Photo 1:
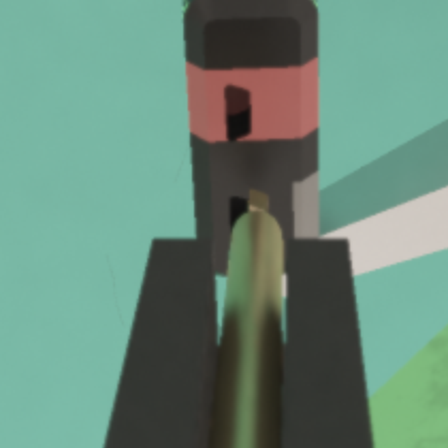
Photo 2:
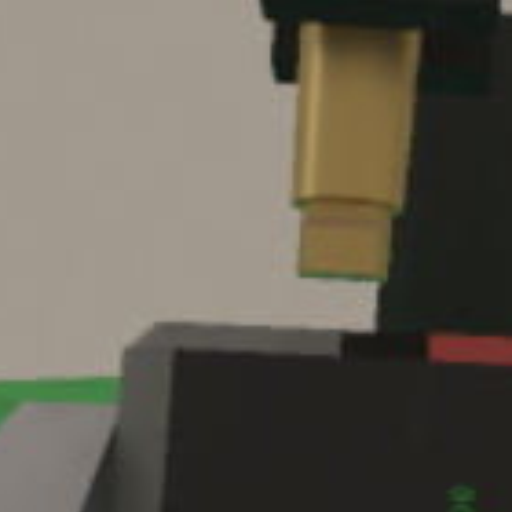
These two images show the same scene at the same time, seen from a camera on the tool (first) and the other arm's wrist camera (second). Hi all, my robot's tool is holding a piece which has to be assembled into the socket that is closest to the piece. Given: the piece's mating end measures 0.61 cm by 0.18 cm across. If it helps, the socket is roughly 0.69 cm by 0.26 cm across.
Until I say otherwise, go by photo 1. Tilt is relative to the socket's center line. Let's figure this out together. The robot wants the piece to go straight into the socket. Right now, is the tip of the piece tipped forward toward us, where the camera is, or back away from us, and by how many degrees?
Back away from us, 2 degrees.
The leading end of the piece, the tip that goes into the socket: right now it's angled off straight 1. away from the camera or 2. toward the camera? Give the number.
1
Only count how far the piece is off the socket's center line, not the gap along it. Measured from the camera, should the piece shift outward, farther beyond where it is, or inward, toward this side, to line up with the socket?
Outward
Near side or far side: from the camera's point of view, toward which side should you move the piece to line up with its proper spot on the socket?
Far side
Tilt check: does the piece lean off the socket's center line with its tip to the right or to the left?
Right
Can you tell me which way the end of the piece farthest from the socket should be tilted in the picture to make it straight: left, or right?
Right
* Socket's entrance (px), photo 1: [242, 221]
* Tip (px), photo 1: [258, 212]
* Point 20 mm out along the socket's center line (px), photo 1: [249, 350]
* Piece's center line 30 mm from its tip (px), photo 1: [247, 418]
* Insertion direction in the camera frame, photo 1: [-0.07, -0.61, 0.79]
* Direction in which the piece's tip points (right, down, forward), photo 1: [0.00, -0.59, 0.81]
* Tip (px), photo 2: [340, 276]
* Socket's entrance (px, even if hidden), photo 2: [272, 341]
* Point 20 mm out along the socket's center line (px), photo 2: [290, 53]
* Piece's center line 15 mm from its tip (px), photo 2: [358, 65]
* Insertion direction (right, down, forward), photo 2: [-0.06, 0.95, -0.29]
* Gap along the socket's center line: 4.2 mm
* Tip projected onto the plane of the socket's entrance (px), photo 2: [337, 340]
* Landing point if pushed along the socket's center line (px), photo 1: [256, 187]
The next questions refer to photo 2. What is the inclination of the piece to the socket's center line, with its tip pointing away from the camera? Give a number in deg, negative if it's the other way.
-4
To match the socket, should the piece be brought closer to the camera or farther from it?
Farther
